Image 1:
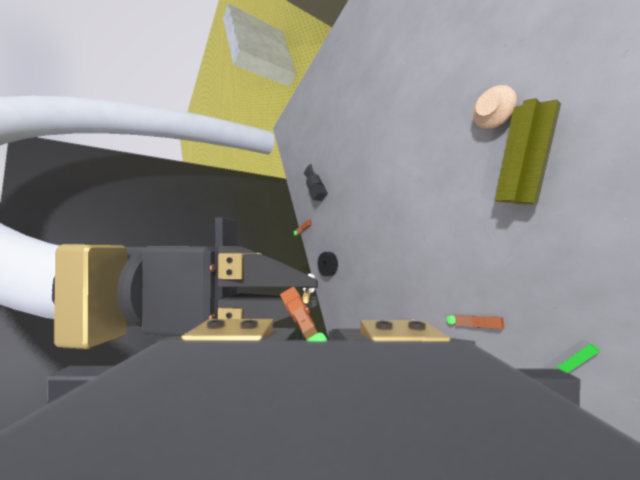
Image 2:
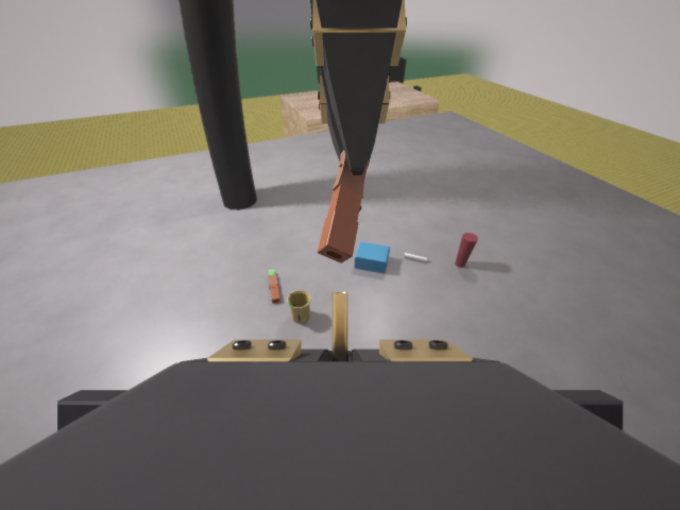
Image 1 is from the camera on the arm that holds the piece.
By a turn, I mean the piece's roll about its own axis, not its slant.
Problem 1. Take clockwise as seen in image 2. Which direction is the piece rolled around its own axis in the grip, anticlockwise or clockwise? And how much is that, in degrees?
Clockwise, 27°
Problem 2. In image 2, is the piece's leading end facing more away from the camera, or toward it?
Toward
